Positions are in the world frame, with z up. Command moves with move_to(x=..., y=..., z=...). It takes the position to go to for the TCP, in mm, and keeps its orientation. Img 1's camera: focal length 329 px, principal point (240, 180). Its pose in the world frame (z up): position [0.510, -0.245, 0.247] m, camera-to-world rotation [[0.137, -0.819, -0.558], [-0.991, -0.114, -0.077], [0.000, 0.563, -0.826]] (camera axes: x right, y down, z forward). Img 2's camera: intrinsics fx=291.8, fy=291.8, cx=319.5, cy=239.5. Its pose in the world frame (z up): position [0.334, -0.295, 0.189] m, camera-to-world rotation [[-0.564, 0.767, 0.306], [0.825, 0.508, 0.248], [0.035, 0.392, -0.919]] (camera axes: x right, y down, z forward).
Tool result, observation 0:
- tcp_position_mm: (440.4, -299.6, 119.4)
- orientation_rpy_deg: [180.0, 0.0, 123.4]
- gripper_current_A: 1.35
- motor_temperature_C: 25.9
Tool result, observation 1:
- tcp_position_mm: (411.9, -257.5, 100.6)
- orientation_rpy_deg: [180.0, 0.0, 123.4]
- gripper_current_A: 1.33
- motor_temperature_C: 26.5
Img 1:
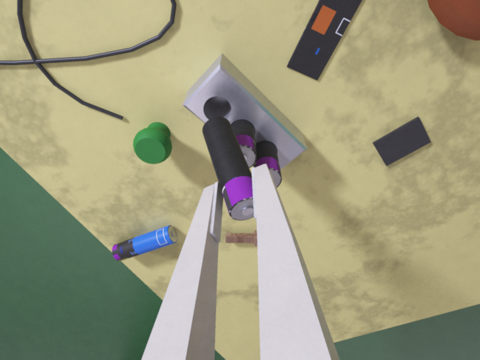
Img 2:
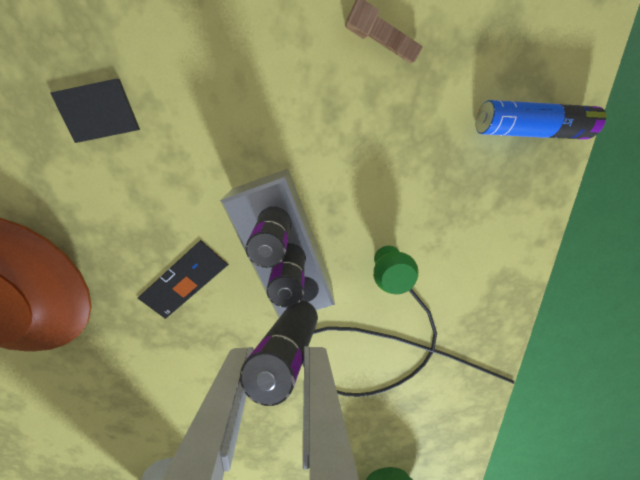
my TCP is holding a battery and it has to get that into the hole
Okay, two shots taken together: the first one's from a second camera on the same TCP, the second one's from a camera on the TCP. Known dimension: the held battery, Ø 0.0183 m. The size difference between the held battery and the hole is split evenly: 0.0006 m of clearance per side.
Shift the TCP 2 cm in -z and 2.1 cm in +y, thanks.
move_to(x=411.9, y=-236.5, z=80.6)

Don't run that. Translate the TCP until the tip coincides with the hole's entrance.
move_to(x=412.3, y=-256.4, z=72.1)

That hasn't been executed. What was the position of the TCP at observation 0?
(440.4, -299.6, 119.4)
